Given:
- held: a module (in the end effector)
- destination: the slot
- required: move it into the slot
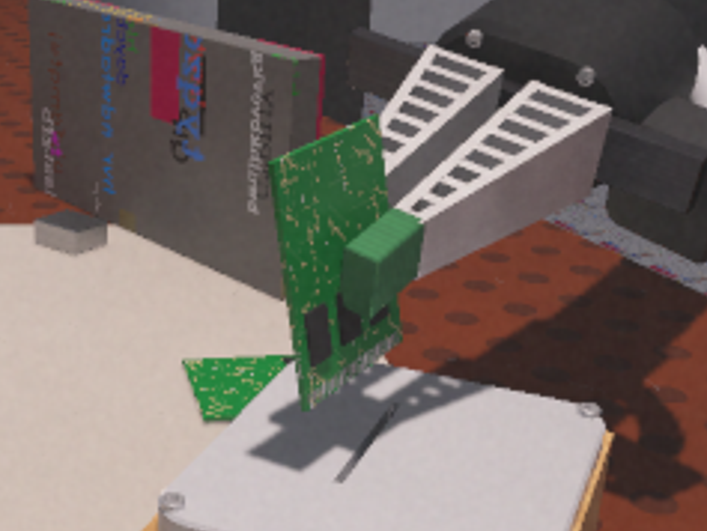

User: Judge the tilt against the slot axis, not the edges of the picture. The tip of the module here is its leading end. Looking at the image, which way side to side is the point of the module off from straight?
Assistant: Right
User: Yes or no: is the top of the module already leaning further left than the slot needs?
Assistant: yes
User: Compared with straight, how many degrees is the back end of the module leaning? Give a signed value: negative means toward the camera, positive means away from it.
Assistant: +2°
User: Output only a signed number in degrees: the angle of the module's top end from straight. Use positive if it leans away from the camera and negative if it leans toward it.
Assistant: 2
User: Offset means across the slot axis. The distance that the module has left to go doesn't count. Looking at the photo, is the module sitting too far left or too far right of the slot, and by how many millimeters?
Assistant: Too far left, 5 mm
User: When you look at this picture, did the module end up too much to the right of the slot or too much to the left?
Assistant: left
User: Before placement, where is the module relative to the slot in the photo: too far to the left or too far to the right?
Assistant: It's too far to the left.
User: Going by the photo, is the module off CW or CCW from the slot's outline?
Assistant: It's off 12° CW.
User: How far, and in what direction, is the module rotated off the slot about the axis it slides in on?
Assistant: 12 degrees clockwise
